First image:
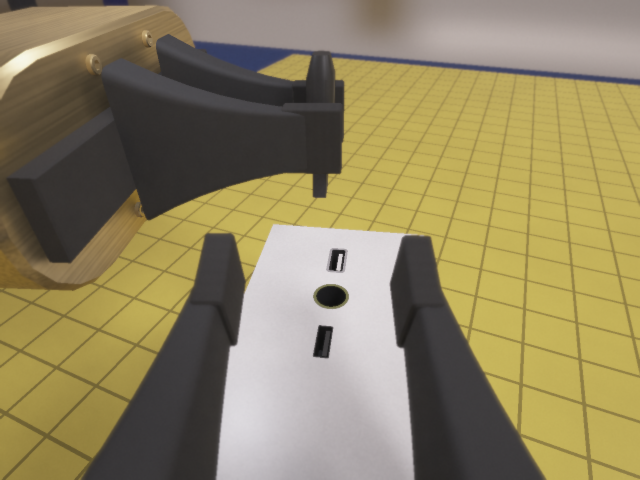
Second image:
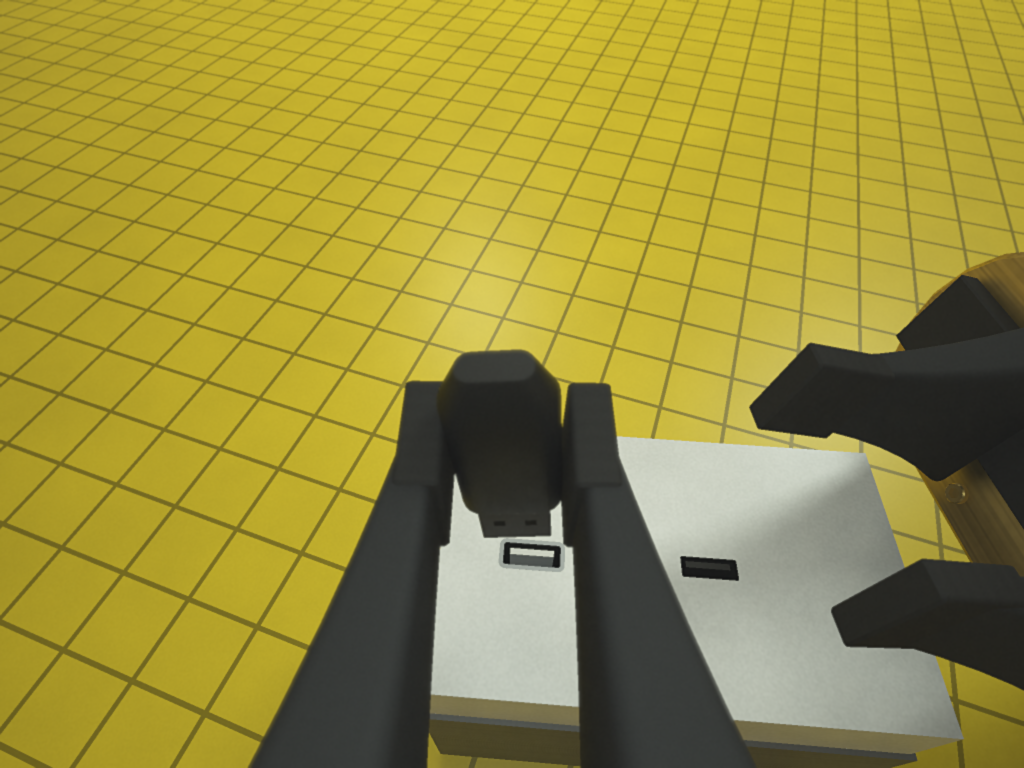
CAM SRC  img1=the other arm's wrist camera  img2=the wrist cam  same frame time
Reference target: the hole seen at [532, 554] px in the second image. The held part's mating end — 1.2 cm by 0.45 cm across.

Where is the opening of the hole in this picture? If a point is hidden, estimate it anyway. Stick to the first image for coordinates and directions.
(337, 260)

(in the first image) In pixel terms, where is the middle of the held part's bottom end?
(320, 190)

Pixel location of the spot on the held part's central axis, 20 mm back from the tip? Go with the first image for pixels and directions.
(320, 133)

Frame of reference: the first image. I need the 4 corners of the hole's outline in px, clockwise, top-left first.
(332, 249), (345, 250), (342, 271), (328, 270)

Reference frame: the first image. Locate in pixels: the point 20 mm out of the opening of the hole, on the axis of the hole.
(338, 215)

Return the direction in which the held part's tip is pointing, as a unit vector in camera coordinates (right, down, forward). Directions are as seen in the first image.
[0.00, 0.86, 0.51]

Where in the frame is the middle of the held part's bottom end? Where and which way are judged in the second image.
(517, 526)

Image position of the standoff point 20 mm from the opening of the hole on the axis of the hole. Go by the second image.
(535, 513)

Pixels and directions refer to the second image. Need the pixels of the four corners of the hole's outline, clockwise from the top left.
(504, 541), (560, 546), (560, 568), (502, 563)

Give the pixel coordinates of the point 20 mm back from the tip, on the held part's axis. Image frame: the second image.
(508, 466)

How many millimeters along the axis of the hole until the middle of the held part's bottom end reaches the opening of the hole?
27.3 mm

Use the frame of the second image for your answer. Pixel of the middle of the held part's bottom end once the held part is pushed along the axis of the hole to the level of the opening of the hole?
(514, 582)

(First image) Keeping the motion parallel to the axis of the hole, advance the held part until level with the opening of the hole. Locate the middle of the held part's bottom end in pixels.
(321, 253)

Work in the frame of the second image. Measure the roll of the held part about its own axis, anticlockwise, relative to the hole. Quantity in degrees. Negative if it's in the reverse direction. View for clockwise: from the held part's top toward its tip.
4

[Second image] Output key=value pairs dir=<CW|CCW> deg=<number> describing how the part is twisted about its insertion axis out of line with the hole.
dir=CCW deg=4

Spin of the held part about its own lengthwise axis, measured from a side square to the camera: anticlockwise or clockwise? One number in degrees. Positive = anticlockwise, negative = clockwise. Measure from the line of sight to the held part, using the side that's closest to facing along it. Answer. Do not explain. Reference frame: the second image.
-8

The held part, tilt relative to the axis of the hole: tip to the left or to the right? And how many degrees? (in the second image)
5 deg right

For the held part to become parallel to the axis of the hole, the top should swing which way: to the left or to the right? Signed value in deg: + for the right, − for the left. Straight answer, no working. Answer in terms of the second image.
5

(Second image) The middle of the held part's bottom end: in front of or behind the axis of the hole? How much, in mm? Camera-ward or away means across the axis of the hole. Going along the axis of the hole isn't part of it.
6.5 mm in front

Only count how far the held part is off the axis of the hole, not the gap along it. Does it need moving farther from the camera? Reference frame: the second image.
Yes.

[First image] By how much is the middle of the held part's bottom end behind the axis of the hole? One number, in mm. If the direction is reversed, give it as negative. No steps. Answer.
4.1

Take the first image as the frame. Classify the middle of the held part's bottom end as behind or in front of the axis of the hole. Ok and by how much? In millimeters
4.1 mm behind
